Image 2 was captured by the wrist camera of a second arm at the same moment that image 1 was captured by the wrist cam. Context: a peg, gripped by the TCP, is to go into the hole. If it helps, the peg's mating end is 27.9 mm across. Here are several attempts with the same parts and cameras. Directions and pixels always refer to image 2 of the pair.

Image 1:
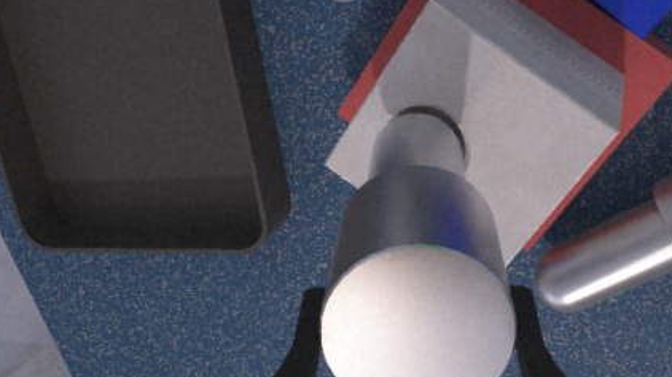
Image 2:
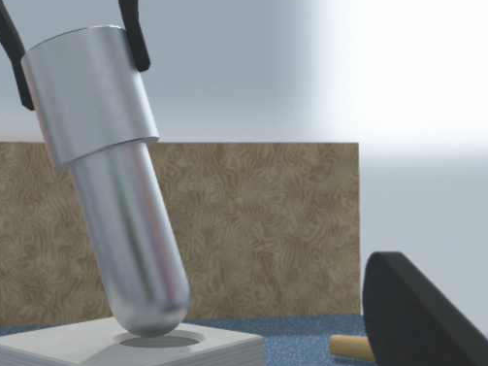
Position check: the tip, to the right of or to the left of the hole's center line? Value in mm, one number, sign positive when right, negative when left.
1
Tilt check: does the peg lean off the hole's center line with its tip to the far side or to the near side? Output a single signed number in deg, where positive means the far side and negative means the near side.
-3
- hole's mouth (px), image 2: (159, 338)
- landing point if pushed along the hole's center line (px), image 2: (161, 339)

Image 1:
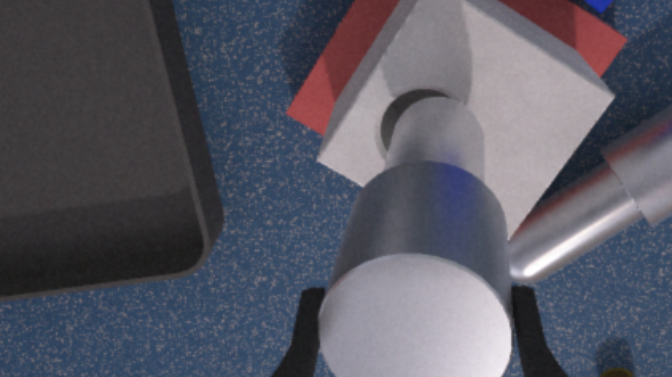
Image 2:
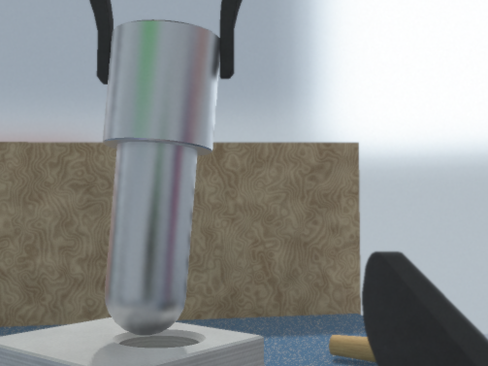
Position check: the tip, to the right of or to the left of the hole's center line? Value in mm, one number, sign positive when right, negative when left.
-6
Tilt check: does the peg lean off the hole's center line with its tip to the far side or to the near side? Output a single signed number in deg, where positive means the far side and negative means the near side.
-3
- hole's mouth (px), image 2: (159, 338)
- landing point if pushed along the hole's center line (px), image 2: (142, 339)
